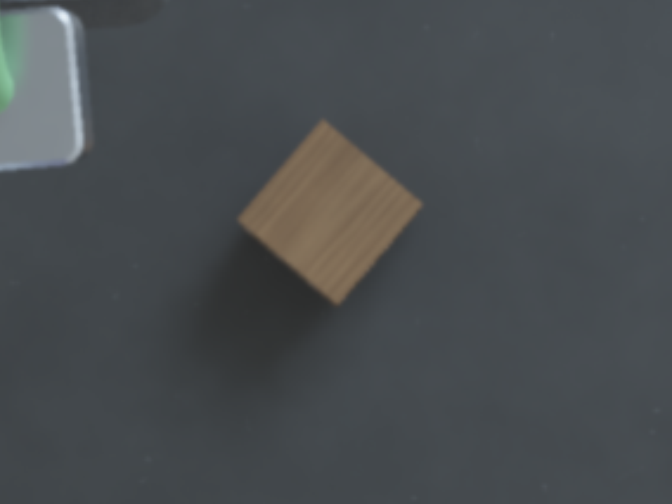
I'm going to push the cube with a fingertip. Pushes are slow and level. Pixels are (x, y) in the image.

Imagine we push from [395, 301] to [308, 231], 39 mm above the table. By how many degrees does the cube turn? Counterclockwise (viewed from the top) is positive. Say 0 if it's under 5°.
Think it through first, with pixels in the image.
In the image, it goes mostly left.
The center of mass is at [329, 216].
The push's line passes below the center of mass.
Pushing left, below the center of mass, turns it clockwise.
Answer: -40
